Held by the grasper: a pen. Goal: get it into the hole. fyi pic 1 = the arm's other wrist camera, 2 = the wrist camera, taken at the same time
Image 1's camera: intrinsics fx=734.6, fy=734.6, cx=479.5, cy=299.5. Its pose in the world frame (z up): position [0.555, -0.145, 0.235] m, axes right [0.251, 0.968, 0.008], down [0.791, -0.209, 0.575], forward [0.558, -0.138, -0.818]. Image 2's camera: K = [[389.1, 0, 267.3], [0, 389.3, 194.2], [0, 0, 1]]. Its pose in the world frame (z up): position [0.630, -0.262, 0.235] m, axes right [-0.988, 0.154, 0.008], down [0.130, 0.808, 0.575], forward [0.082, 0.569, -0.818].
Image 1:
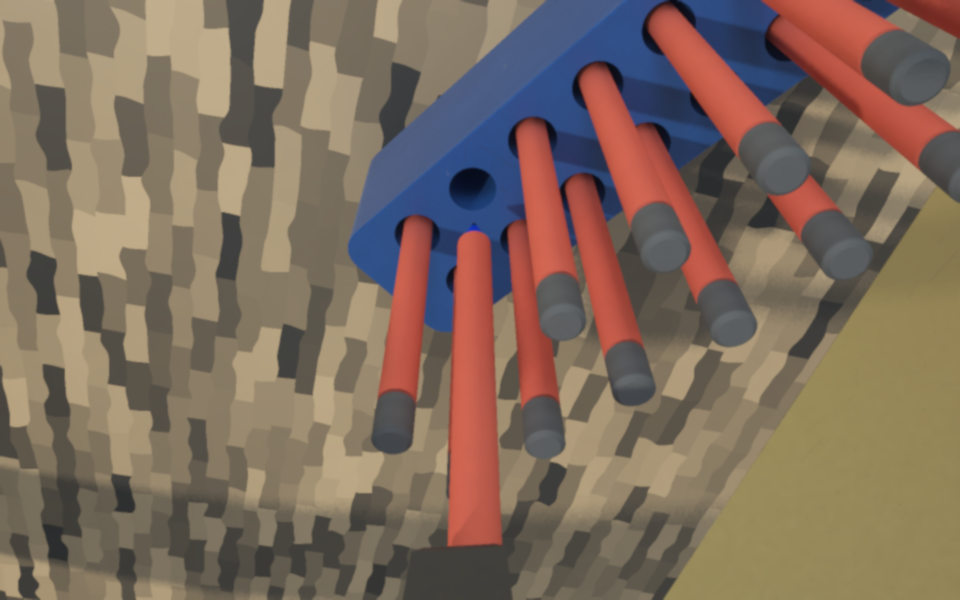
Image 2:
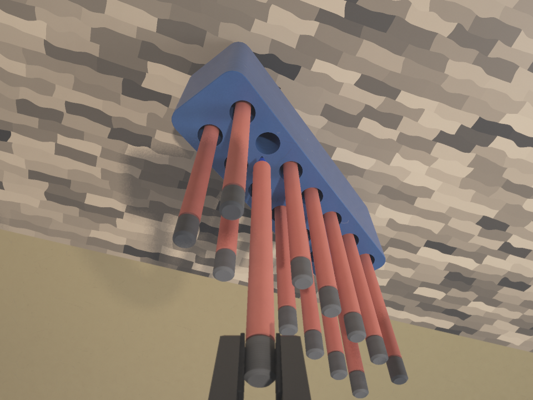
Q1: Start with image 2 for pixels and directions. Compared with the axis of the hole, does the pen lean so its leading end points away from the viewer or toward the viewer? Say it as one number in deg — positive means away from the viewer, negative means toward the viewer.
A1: 0
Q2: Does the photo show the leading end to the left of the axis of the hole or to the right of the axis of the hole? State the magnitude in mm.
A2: left, 3.0 mm
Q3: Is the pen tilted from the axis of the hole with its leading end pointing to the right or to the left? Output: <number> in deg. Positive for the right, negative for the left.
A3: 0
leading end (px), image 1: (474, 224)
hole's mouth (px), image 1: (472, 189)
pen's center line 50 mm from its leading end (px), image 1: (474, 344)
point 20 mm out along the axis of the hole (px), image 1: (472, 225)
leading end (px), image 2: (261, 156)
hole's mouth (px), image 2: (267, 143)
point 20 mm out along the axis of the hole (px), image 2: (268, 163)
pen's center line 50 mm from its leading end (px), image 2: (261, 220)
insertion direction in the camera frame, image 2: [-0.01, -0.57, 0.82]
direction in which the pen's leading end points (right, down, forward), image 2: [-0.01, -0.57, 0.82]
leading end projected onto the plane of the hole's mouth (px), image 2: (262, 143)
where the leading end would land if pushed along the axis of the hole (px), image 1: (474, 199)
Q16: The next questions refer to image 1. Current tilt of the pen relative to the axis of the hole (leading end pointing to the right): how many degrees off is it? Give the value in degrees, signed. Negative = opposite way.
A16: 0
